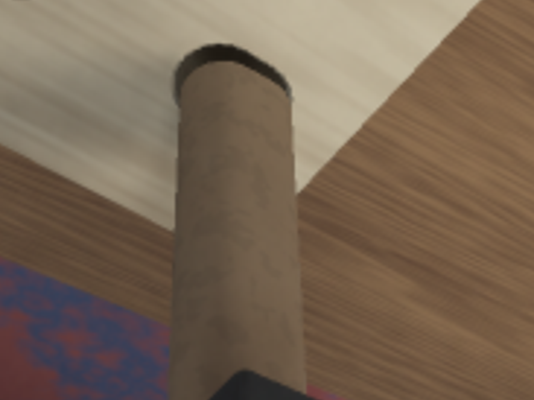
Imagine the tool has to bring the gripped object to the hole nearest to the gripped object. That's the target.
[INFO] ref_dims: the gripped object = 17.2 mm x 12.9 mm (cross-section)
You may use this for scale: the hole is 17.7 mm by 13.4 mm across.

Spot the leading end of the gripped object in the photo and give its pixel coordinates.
(235, 105)

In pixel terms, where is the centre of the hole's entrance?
(231, 93)

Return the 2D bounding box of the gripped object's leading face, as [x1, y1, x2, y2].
[180, 61, 290, 146]

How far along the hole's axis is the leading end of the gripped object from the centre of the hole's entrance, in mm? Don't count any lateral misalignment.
2.1 mm

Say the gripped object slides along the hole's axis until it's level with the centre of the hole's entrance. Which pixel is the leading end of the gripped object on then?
(235, 96)

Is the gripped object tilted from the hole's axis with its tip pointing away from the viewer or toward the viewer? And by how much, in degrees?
Toward, 1 degree

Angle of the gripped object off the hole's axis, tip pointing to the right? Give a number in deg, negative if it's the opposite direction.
0

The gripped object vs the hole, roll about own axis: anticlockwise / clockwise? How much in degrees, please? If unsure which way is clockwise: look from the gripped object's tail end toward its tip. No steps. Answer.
Anticlockwise, 1 degree

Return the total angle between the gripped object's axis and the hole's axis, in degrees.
1 degree
